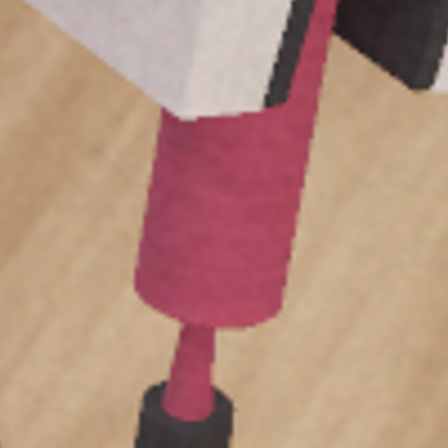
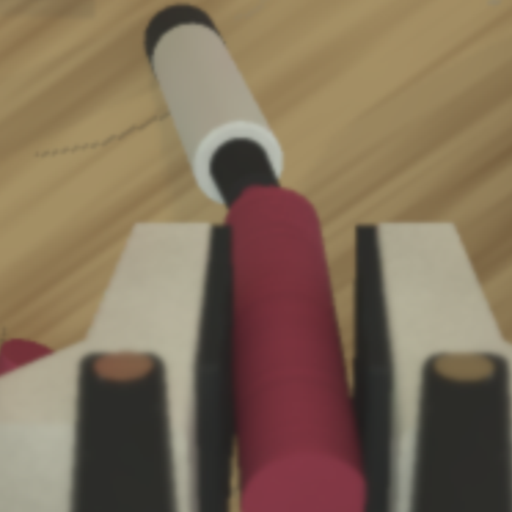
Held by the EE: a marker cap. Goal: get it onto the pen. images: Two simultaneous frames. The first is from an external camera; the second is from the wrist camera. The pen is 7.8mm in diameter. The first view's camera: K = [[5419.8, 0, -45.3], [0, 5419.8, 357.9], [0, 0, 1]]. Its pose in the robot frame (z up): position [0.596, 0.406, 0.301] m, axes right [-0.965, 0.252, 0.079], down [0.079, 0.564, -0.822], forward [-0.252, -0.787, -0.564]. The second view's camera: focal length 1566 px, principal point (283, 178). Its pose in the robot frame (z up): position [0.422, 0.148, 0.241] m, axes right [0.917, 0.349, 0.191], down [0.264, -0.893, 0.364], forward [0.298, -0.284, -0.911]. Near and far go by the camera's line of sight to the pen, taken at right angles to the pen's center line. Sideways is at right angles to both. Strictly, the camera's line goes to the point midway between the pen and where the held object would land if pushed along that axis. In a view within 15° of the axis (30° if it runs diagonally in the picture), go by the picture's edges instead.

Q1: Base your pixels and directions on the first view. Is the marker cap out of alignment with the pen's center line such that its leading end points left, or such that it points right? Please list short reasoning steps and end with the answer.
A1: Leading end at (207, 296)
10 mm back along its center line: (228, 175)
If it were straight, that would be at (221, 183)
The difference has a component of 5.5 px right
At about 13.65 px/mm, that's 5.5 / 13.65 = 0.4 mm
Its back end leans asin(0.4 / 10) = 2° that way, so its leading end points left
Answer: left
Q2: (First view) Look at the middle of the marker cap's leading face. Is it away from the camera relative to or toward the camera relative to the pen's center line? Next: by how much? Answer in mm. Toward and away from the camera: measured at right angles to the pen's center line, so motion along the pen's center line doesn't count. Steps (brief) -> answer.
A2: The first view: leading end at (207, 296), pen at (198, 319)
The second view: leading end at (271, 228), pen at (267, 225)
Let g be the gap along the axis, d the offset away from the first view's camera, and s the offset to the right in the first view
s ≈ 0.4 mm
In the first view it looks 1.8 mm out along the axis: 0.83 g + 0.55 d = 1.8
In the second view it looks 0.3 mm across the axis (right is positive): -0.9 d - 0.44 s = 0.3
Solving: g = 2.5 mm, d = -0.5 mm
Answer: toward, 0.5 mm
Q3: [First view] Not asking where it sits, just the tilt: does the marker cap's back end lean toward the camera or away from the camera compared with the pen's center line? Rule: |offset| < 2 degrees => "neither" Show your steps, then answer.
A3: If it were straight, the marker cap would be seen about 57° from end-on
It's seen about 65° from end-on
Its back end leans 65 - 57 = 8° away from the camera, so its leading end points toward the camera
Answer: away
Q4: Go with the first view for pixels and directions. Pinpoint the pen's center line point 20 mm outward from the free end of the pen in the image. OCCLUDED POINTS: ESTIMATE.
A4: (227, 91)
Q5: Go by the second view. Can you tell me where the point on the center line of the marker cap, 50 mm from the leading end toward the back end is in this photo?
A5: (304, 503)
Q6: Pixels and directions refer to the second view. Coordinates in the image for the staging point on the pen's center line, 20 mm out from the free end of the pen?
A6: (301, 300)
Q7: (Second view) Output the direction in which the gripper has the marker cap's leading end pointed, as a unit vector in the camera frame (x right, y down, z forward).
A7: [-0.06, -0.45, 0.89]
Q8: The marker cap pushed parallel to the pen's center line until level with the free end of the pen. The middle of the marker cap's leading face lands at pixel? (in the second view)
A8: (267, 220)
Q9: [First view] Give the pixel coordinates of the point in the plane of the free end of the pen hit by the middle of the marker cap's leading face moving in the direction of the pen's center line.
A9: (203, 324)
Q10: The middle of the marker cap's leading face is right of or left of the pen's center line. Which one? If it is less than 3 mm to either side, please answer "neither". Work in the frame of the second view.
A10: neither
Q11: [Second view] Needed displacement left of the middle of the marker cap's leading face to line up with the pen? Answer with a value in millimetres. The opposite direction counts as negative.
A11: 0.3
